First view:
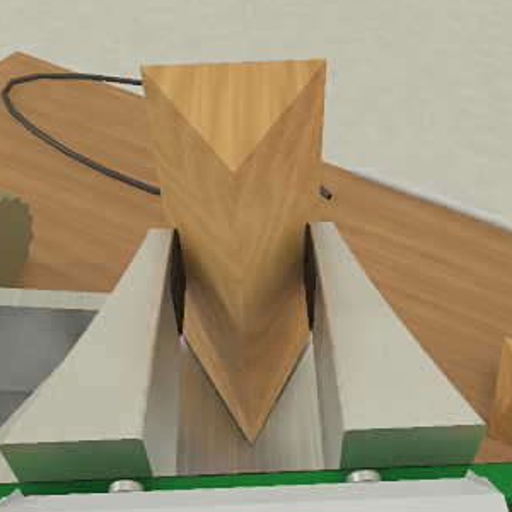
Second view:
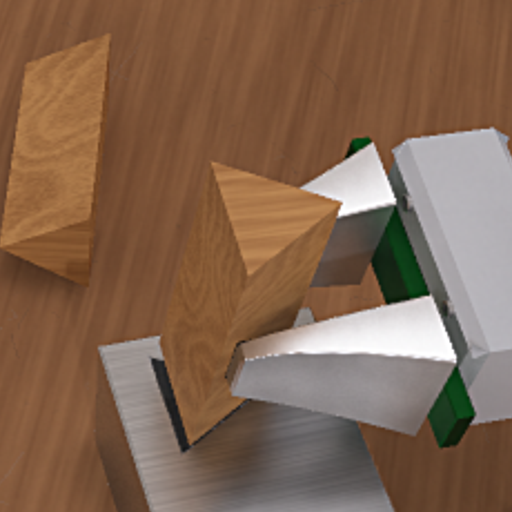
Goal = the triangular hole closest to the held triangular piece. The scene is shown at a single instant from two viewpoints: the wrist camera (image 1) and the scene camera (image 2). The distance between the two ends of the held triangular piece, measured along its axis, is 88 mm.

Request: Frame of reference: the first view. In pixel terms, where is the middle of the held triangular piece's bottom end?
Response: (249, 368)

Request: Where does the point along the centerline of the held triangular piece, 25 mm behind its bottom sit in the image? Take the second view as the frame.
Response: (222, 343)

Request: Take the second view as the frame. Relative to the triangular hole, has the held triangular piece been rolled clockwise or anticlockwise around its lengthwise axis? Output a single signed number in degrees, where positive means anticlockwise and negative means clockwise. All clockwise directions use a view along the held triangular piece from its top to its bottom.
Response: 0

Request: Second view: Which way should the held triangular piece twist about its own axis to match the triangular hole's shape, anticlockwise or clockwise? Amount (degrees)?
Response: 0°

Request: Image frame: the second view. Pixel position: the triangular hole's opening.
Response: (200, 396)

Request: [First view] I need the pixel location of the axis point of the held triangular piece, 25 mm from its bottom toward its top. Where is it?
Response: (246, 310)

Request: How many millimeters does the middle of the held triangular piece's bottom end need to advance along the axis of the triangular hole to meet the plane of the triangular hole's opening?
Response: 3.6 mm

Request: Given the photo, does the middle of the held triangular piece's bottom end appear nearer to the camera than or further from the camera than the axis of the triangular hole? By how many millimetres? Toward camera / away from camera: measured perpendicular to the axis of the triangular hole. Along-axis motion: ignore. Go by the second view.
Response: 0.5 mm further

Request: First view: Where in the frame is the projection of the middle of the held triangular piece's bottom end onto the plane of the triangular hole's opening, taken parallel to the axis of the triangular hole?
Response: (248, 376)

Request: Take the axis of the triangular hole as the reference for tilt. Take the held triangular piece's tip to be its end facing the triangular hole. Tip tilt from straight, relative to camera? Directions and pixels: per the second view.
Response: 6° away from the camera.

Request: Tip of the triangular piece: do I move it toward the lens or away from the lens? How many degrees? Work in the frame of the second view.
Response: Toward the lens, 6°

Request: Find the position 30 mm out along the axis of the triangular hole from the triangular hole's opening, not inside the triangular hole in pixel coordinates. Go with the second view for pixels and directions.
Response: (207, 331)

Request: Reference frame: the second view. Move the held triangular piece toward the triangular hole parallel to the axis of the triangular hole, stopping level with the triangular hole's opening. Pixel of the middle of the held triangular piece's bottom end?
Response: (206, 395)

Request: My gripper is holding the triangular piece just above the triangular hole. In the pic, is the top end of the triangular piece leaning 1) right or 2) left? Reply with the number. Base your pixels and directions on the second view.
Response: 1

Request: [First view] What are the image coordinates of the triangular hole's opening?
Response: (248, 370)

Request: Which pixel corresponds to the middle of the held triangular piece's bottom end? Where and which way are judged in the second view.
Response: (207, 388)

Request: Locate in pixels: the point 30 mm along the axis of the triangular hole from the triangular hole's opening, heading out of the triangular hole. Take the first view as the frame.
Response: (262, 295)

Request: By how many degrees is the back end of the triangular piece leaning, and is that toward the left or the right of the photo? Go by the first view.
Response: 7°, toward the left.
